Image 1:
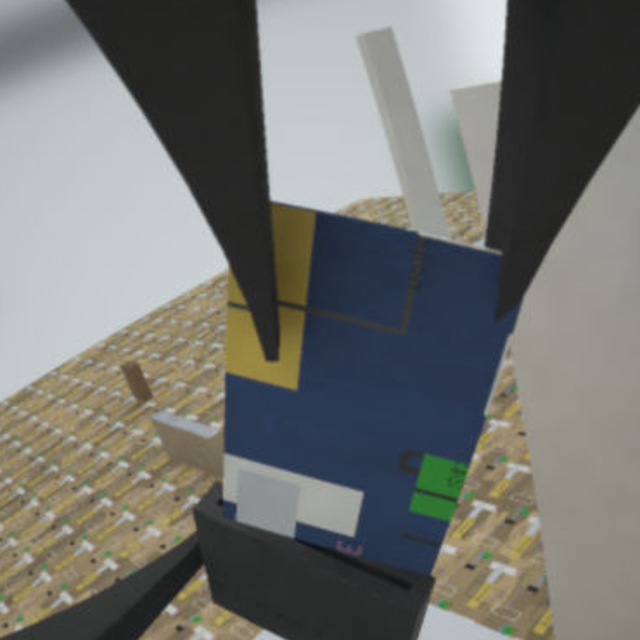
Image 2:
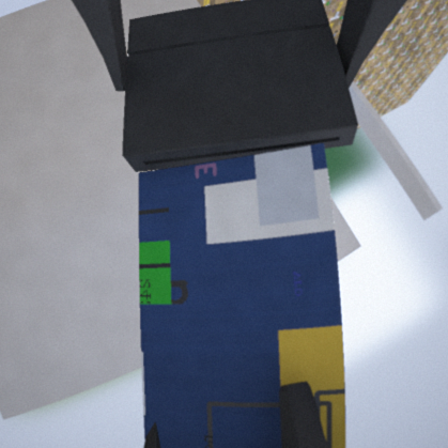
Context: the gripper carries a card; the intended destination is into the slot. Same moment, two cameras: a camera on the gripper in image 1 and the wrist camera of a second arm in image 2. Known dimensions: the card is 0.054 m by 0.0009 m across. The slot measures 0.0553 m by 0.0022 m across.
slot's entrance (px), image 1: (310, 543)
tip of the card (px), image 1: (325, 546)
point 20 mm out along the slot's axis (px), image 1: (310, 495)
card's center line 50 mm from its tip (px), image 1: (352, 388)
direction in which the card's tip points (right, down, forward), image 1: [-0.09, 0.77, 0.63]
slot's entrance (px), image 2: (241, 151)
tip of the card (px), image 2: (225, 159)
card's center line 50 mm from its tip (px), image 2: (235, 346)
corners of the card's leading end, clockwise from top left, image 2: (142, 171), (318, 143), (318, 144), (144, 172)
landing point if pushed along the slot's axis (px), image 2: (225, 153)
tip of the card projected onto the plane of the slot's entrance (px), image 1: (325, 550)

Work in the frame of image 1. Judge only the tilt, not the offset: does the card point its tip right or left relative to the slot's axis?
left

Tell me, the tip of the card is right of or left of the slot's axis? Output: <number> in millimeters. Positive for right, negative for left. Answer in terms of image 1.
4

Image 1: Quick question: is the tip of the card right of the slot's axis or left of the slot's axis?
right

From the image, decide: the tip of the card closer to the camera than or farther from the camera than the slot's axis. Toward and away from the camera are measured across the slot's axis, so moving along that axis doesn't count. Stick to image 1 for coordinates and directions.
closer

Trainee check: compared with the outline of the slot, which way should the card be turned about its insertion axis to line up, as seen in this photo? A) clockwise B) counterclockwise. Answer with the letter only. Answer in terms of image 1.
A

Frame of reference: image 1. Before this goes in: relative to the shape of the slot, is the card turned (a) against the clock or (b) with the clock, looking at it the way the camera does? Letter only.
a

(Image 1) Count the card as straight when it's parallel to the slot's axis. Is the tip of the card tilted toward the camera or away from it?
toward

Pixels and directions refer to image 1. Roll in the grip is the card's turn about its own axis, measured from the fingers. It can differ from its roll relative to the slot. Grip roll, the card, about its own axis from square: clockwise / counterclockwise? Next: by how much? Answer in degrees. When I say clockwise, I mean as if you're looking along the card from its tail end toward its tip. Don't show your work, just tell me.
clockwise, 17°
